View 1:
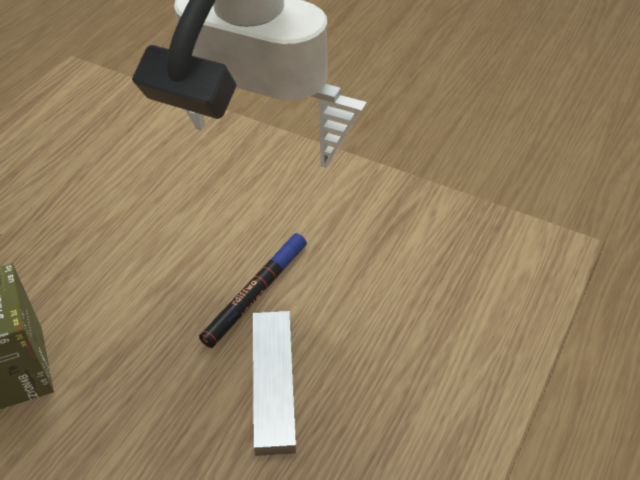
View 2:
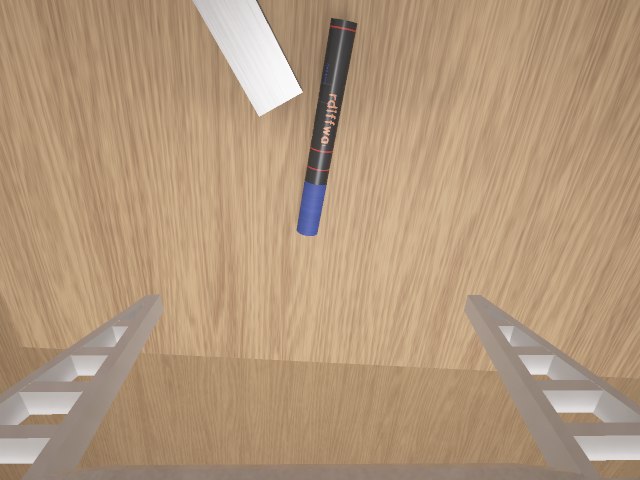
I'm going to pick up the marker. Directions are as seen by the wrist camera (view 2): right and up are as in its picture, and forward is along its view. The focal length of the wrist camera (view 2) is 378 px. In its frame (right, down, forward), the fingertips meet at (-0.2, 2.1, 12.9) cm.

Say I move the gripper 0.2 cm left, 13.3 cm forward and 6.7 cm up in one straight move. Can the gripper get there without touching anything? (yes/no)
yes

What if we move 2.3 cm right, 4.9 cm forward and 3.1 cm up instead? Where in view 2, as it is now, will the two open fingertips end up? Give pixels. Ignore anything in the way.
(255, 219) and (475, 219)

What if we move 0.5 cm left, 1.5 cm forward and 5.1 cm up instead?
(165, 162) and (437, 164)
